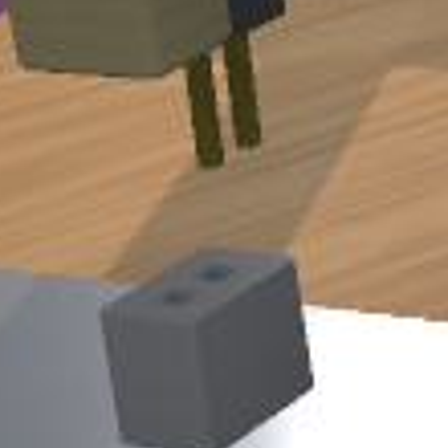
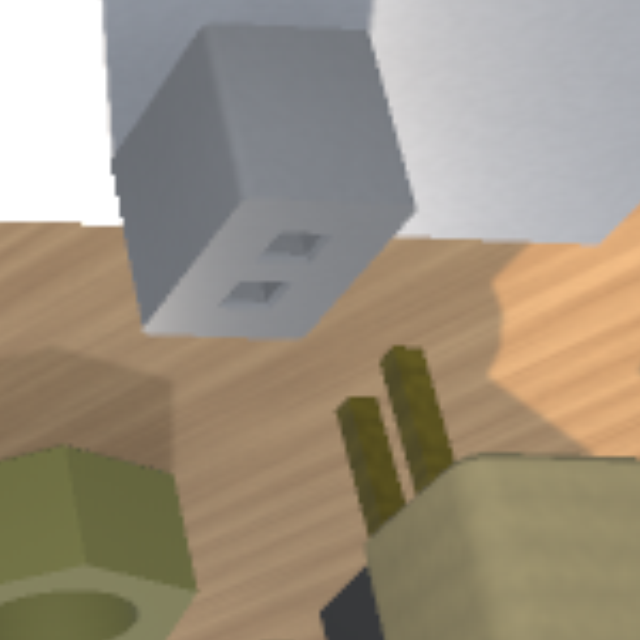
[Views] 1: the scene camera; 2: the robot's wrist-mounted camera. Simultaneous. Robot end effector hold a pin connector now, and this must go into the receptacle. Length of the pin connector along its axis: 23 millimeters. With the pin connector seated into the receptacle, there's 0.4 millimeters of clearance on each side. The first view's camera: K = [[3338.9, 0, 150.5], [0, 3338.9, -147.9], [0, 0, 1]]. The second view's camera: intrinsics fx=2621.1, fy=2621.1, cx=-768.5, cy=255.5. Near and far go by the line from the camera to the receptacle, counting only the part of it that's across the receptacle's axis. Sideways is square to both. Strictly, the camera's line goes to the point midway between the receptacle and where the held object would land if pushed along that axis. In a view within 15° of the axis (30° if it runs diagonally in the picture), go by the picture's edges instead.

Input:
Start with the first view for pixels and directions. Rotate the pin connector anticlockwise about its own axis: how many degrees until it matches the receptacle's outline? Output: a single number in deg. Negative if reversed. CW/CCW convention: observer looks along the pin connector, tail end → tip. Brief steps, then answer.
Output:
Across its tip, its midline runs from (223, 155) to (238, 156)
Matched to the receptacle, that would run from (223, 155) to (238, 156)
So it's rolled about 0°
=> 0
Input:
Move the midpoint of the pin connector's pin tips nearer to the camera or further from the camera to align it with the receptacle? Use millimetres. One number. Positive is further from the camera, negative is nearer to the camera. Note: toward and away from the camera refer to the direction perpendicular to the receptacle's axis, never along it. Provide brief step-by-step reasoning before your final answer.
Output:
The first view: tip at (230, 155), receptacle at (197, 284)
The second view: tip at (378, 379), receptacle at (274, 272)
Let g be the gap along the axis, d the offset away from the first view's camera, and s the offset to the right in the first view
s ≈ 4.2 mm
In the first view it looks 9.5 mm out along the axis: 0.94 g + 0.35 d = 9.5
In the second view it looks 6.4 mm out along the axis: 0.88 g - 0.46 d - 0.08 s = 6.4
Solving: g = 9.1 mm, d = 2.7 mm
=> -2.7
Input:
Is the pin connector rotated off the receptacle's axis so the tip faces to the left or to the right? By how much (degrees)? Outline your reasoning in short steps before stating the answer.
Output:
Tip at (230, 155)
10 mm back along its center line: (214, 34)
If it were straight, that would be at (211, 36)
The difference has a component of 2.7 px to the right
At about 12.72 px/mm, that's 2.7 / 12.72 = 0.2 mm
Its tail end leans asin(0.2 / 10) = 1° that way, so its tip points to the left
=> Left, 1°
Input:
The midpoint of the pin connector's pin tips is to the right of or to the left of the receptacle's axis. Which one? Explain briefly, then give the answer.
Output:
Tip at (230, 155), receptacle at (197, 284)
Gap along the axis ≈ 9.1 mm
Pushed straight in, it lands at (247, 263)
Its miss has a component of 52.8 px to the right
Scale that way ≈ 12.59 px/mm
Offset = 52.8 / 12.59 = 4.2 mm
=> Right
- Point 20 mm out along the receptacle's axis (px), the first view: (158, 43)
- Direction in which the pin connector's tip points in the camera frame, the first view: [0.13, 0.97, 0.20]
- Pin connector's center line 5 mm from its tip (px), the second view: (401, 467)
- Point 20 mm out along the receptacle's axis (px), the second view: (354, 616)
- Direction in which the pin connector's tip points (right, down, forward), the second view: [0.00, -0.84, 0.54]
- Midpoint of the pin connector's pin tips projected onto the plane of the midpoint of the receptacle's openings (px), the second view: (339, 226)
